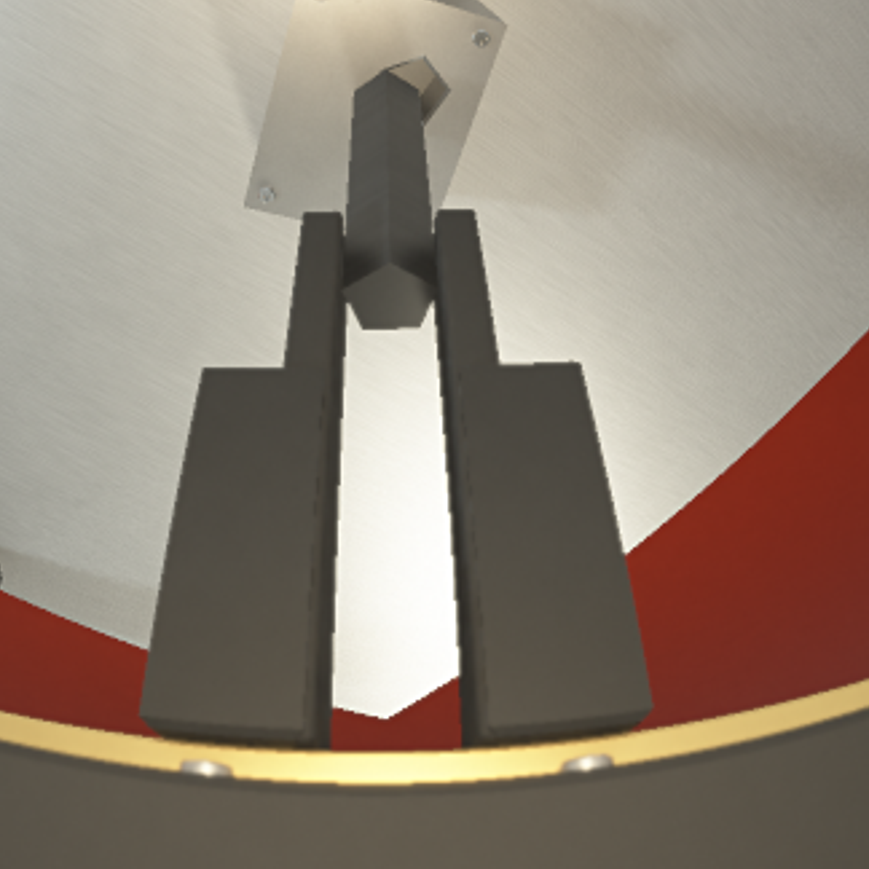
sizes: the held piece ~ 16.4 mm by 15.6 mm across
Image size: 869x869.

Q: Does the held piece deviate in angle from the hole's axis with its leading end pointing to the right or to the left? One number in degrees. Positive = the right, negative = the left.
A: 6
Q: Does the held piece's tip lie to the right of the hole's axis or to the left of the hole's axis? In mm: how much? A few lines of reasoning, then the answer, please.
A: Leading end at (386, 99), hole at (412, 91)
Gap along the axis ≈ 3.0 mm
Pushed straight in, it lands at (386, 96)
Its miss has a component of 26.6 px to the left
Scale that way ≈ 3.91 px/mm
Offset = 26.6 / 3.91 = 6.8 mm
=> left, 6.8 mm
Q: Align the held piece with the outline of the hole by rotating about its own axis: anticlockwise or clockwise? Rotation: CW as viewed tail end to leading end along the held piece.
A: clockwise
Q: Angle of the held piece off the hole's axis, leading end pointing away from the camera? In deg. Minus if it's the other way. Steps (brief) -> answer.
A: Leading end at (386, 99)
50 mm back along its center line: (389, 219)
If it were straight, that would be at (405, 175)
The difference has a component of 39.4 px further from the camera
At about 4.72 px/mm, that's 39.4 / 4.72 = 8.3 mm
Its tail end leans asin(8.3 / 50) = 10° that way, so its leading end points nearer to the camera
=> -10
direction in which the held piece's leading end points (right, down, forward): [0.00, -0.65, 0.76]
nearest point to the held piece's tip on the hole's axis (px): (413, 94)
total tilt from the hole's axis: 12 degrees
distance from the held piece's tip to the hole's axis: 6.9 mm
